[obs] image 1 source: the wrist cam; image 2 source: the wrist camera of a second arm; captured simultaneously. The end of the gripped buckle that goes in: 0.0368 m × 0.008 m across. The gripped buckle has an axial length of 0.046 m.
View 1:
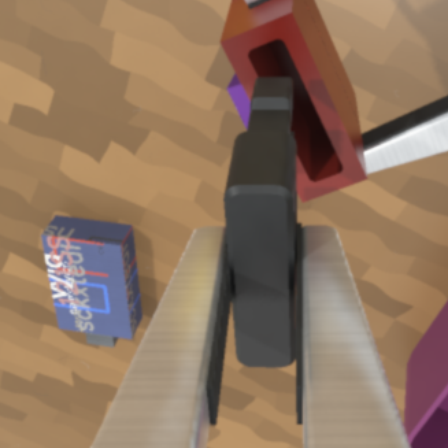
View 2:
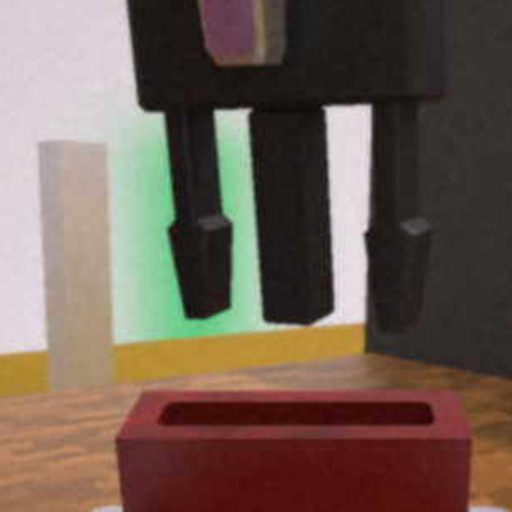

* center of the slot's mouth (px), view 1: [297, 114]
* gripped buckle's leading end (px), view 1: [276, 144]
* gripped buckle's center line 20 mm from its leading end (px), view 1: [271, 197]
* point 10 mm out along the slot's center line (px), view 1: [297, 133]
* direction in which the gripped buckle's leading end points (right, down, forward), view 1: [0.02, -0.54, 0.84]
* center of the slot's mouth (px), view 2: [297, 413]
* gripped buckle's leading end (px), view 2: [299, 319]
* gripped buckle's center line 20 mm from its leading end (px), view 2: [291, 170]
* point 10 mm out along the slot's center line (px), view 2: [295, 344]
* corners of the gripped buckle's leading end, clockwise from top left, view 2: [182, 318], [211, 306], [422, 319], [402, 333]
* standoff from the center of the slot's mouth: 12.2 mm
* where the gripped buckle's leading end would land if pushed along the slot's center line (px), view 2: [301, 400]
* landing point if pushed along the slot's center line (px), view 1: [277, 120]

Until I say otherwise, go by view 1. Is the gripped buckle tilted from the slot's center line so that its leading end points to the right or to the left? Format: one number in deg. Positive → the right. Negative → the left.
1.0

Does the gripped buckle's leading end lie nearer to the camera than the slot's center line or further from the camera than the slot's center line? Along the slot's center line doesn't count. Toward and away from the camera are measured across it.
further

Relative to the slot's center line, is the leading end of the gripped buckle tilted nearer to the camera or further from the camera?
nearer

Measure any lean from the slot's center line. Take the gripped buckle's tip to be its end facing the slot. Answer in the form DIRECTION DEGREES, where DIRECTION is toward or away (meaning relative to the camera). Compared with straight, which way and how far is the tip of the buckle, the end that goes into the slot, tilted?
toward 3.0

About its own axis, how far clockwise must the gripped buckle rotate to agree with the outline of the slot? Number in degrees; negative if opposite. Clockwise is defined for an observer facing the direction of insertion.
-23.0

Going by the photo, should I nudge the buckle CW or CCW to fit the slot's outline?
Nudge it 23.0° CCW.

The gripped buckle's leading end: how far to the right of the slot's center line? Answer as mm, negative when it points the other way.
-4.6

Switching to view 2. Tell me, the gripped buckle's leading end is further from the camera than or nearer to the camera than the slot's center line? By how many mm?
4.9 mm further

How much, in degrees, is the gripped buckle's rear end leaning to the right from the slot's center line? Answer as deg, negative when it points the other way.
-2.2

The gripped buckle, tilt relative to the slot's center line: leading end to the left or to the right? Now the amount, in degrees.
2.2° right
